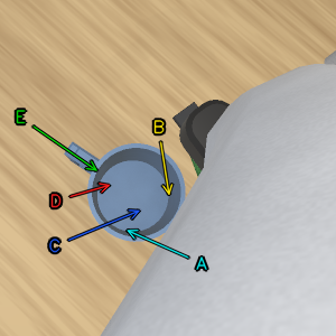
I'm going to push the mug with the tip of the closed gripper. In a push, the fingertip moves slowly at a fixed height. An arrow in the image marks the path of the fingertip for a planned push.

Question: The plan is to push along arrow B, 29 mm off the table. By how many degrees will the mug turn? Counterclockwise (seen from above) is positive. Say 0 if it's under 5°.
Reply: -43
